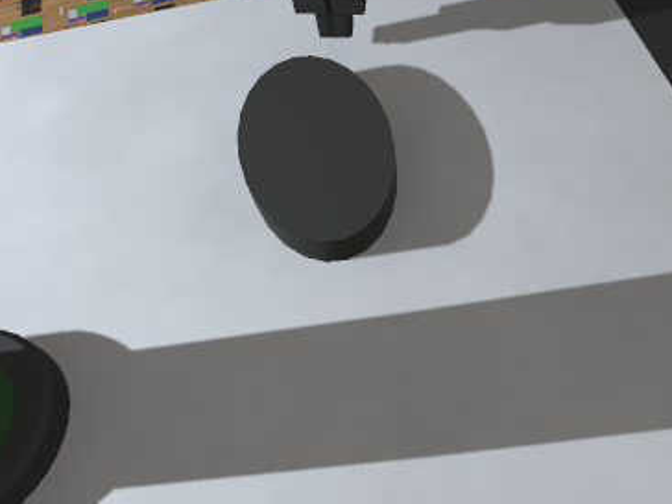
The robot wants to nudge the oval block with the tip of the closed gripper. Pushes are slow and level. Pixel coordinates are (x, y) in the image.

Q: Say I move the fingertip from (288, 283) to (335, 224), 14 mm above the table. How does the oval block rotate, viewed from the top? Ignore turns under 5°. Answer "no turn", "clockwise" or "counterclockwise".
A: counterclockwise

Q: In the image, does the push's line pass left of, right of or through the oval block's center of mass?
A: Right of it

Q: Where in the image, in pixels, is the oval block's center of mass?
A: (318, 151)

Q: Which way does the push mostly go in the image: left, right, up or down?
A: up
